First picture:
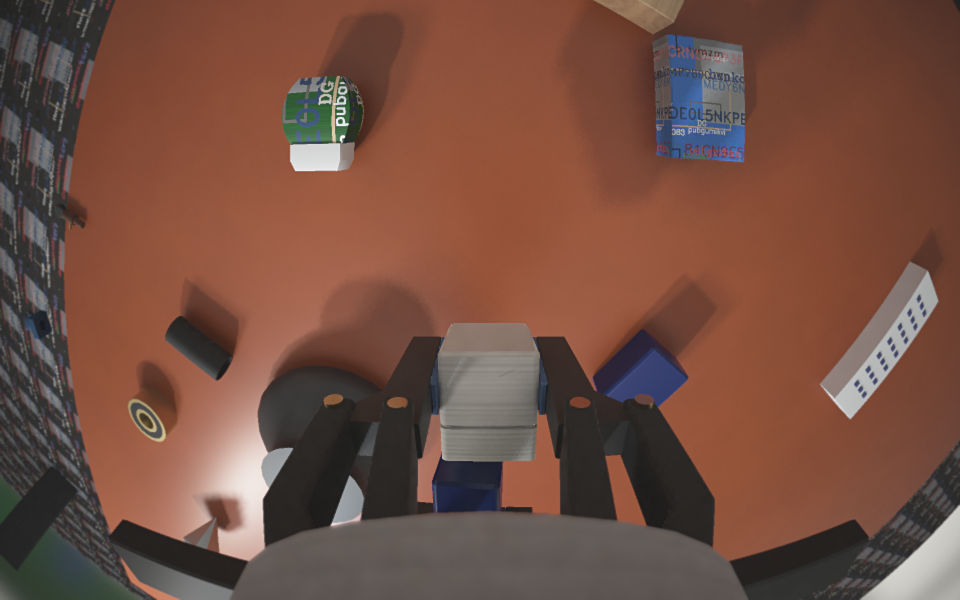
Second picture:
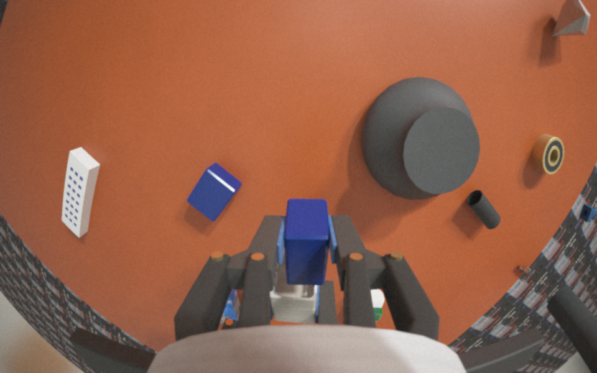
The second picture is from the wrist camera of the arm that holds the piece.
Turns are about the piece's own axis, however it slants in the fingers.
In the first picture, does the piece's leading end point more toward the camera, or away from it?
toward
